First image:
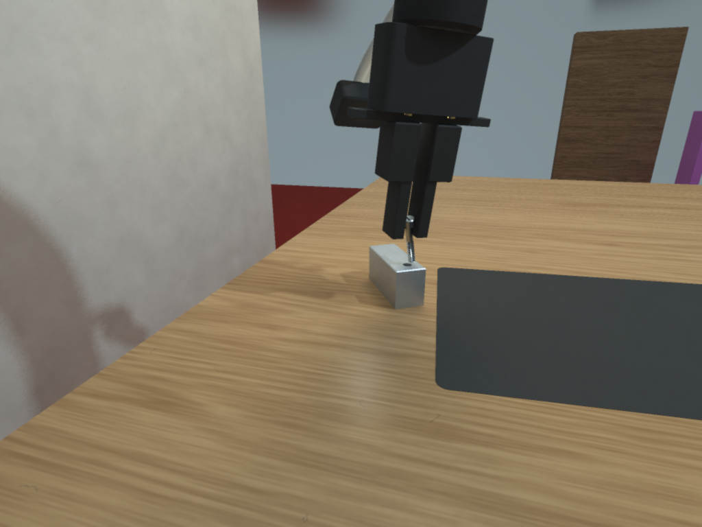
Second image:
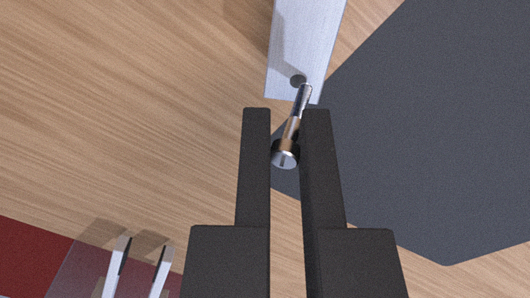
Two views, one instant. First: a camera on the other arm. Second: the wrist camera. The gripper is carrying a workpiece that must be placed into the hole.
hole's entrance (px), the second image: (297, 81)
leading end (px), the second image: (305, 87)
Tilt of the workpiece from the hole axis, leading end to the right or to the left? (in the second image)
right
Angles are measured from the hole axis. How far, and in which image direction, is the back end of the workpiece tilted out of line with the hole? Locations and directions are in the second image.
13° to the left
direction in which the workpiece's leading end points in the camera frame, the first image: [0.15, 0.84, 0.52]
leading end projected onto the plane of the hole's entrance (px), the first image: (411, 264)
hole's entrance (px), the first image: (407, 264)
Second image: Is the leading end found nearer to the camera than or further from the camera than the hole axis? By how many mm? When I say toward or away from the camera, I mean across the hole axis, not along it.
1.3 mm further
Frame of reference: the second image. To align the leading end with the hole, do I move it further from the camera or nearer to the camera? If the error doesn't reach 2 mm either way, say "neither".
neither
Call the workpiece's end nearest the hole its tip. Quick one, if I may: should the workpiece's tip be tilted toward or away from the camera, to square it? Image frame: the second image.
Away
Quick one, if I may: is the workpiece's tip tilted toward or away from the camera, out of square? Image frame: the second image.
Toward
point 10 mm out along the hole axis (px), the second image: (297, 95)
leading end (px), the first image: (411, 261)
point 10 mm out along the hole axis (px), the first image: (407, 253)
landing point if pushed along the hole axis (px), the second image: (305, 83)
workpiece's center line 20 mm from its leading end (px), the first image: (409, 240)
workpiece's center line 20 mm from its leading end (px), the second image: (295, 121)
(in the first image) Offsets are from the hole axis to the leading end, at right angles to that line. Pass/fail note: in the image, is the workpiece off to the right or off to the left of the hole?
Off to the right
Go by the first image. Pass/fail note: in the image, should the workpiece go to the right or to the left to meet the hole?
To the left
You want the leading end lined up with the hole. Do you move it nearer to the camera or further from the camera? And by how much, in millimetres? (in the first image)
1.0 mm nearer
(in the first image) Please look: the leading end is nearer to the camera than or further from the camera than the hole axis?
further
